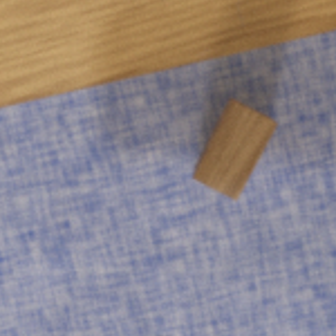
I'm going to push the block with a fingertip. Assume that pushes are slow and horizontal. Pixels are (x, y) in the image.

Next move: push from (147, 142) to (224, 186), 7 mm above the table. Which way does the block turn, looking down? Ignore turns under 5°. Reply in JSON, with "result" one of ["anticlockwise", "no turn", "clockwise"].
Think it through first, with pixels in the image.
In the image, it goes mostly right.
The center of mass is at (233, 147).
The push's line passes below the center of mass.
Pushing right, below the center of mass, turns it counterclockwise.
Answer: {"result": "anticlockwise"}
